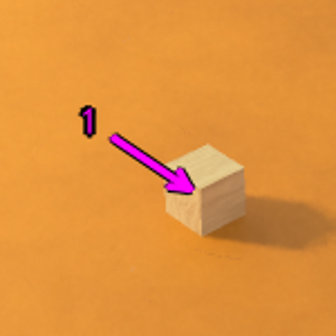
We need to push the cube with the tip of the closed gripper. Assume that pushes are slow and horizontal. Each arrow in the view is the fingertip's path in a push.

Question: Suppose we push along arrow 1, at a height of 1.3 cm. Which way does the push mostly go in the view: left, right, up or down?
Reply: right

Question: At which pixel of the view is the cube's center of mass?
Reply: (204, 190)

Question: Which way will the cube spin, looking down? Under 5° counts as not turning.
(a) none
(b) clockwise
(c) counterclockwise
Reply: c
